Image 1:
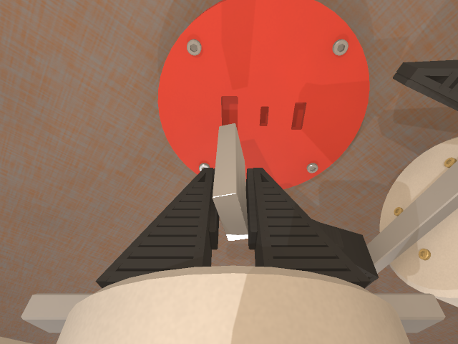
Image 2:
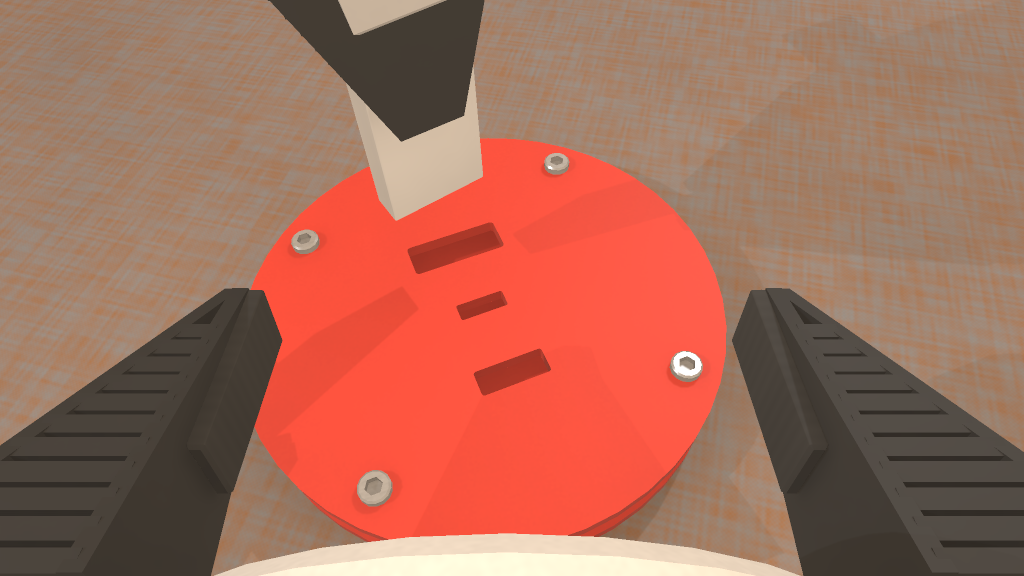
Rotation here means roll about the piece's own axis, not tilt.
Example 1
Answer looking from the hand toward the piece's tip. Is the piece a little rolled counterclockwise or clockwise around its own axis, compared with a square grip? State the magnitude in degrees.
12.8 deg counterclockwise

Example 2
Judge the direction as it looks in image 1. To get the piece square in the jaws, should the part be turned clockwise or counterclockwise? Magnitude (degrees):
12.8 deg clockwise

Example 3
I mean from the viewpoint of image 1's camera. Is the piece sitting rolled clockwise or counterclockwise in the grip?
counterclockwise

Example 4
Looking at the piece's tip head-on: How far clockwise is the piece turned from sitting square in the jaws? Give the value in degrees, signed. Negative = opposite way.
12.8
